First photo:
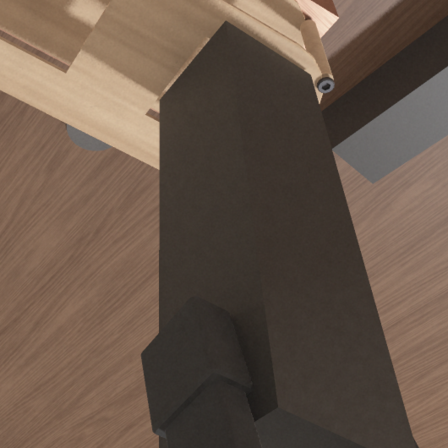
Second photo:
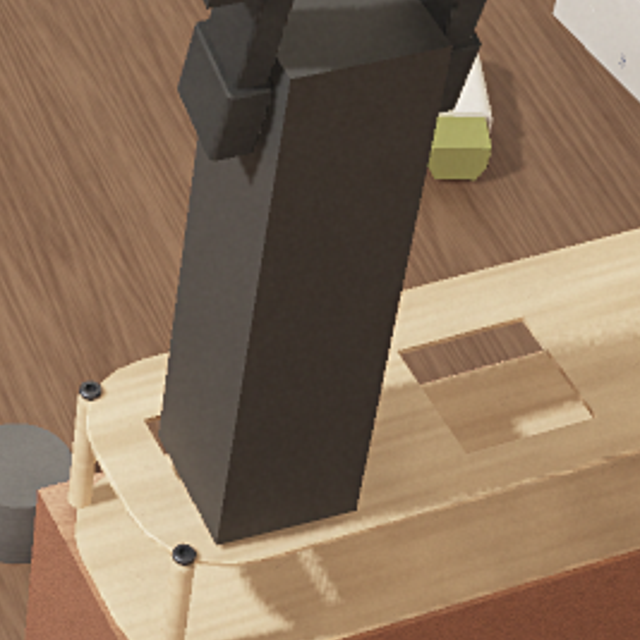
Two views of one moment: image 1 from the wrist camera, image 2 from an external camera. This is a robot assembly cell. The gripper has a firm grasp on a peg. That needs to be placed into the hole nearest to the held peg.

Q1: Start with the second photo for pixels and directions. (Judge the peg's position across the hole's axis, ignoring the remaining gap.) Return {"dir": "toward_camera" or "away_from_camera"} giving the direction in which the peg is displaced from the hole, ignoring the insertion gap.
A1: {"dir": "toward_camera"}
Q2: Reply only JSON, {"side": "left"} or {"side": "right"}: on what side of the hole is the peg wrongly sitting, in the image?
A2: {"side": "right"}
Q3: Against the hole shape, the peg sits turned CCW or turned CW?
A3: CW
